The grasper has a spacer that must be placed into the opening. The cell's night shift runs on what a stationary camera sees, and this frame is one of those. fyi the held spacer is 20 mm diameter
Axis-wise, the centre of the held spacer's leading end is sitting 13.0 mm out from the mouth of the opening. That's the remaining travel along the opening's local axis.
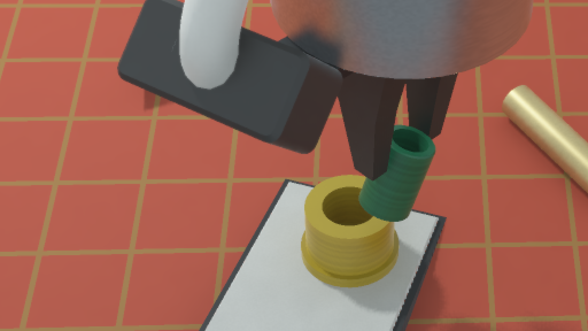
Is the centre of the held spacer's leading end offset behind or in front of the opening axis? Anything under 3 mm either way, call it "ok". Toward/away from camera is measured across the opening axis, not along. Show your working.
Leading end at (384, 204), opening at (349, 205)
Gap along the axis ≈ 13.0 mm
Pushed straight in, it lands at (384, 228)
Its miss has a component of 22.6 px toward the viewer
Scale that way ≈ 1.89 px/mm
Offset = 22.6 / 1.89 = 12.0 mm
Final answer: in front
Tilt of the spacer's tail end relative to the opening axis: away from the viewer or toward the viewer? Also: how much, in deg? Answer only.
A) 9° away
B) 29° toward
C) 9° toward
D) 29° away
A
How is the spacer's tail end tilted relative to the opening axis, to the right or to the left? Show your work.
Leading end at (384, 204)
20 mm back along its center line: (401, 161)
If it were straight, that would be at (385, 165)
The difference has a component of 16.5 px to the right
At about 2.79 px/mm, that's 16.5 / 2.79 = 5.9 mm
Its tail end leans asin(5.9 / 20) = 17° that way, so its leading end points to the left
Final answer: right
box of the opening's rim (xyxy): [322, 186, 377, 225]
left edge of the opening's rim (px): (322, 205)
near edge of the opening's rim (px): (349, 225)
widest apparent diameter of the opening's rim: 55 px
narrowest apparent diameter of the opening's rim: 39 px
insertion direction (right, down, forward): [-0.09, 0.72, 0.69]
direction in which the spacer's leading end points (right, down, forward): [-0.36, 0.78, 0.51]
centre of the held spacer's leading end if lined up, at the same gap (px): (349, 181)
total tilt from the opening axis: 19°
